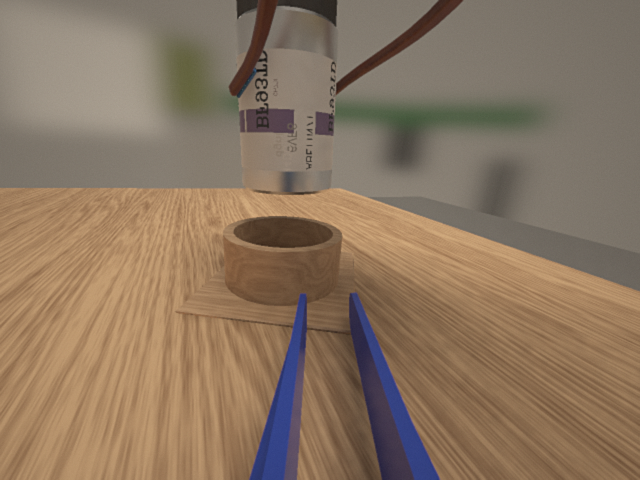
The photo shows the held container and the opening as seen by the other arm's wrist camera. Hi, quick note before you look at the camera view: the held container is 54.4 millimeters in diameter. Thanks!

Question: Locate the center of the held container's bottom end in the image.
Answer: (287, 187)
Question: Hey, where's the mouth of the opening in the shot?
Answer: (284, 230)
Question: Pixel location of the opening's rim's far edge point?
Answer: (284, 218)
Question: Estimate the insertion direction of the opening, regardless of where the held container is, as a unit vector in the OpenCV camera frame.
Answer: [-0.07, 0.95, 0.31]
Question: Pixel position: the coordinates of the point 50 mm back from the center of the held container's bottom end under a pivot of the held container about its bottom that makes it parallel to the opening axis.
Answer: (290, 100)
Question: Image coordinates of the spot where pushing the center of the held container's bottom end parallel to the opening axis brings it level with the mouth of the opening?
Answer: (286, 226)
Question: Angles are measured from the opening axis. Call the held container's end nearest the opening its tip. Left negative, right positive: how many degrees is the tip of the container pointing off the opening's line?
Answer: 2°
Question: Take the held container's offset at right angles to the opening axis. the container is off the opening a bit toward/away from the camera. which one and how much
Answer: away, 8.5 mm
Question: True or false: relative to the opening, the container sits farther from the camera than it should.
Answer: True
